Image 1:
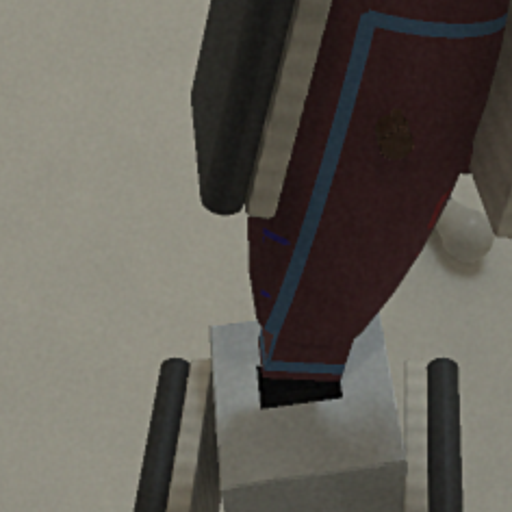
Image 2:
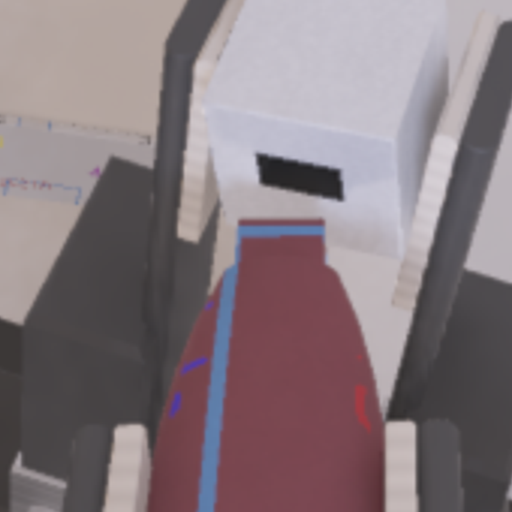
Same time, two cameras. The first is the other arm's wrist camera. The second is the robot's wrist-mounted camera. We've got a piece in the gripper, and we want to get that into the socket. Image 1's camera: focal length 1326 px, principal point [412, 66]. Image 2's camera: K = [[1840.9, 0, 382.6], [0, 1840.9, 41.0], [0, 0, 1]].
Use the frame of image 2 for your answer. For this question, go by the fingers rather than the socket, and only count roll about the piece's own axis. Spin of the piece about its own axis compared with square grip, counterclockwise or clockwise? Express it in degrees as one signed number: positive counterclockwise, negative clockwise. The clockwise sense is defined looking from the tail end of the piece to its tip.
0
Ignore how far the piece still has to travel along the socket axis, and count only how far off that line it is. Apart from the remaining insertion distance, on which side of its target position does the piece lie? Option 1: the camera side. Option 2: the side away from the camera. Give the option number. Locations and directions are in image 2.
2
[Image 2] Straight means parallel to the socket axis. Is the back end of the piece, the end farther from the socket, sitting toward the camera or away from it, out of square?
Toward the camera
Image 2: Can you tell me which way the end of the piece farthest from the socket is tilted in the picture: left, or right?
Right
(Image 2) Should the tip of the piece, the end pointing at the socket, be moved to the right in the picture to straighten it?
Yes
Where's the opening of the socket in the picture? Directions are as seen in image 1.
[299, 381]
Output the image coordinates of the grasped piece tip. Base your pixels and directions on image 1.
[298, 362]
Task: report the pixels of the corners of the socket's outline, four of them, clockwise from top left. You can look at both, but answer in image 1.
[256, 365], [336, 354], [343, 398], [260, 409]
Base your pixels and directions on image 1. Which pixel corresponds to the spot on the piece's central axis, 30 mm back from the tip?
[377, 98]
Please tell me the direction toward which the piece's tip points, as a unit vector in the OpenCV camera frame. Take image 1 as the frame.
[-0.26, 0.83, 0.49]
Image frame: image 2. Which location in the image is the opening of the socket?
[300, 177]
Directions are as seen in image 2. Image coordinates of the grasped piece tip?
[282, 235]
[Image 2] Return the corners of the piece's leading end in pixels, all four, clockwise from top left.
[238, 217], [324, 216], [326, 253], [241, 254]
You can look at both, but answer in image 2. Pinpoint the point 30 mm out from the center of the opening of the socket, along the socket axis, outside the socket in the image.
[184, 480]
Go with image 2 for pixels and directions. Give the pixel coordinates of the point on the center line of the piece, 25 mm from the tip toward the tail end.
[269, 470]
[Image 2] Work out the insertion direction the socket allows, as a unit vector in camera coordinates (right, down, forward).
[0.27, -0.74, 0.62]
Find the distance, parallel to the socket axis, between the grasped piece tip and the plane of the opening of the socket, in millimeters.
5 mm
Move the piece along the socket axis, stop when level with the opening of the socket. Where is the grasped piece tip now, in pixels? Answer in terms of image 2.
[301, 186]
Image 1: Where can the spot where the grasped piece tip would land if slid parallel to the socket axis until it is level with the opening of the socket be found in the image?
[300, 394]
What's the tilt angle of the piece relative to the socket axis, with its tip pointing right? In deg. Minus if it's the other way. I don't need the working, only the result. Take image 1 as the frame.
-16
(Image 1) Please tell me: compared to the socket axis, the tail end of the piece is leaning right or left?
right
